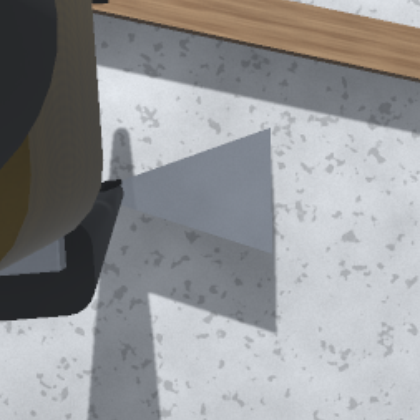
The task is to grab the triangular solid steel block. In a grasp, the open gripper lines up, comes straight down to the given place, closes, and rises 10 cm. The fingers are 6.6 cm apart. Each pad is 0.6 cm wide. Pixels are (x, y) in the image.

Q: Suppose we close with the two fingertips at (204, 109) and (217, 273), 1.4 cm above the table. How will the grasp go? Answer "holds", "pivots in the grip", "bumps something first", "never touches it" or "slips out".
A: holds
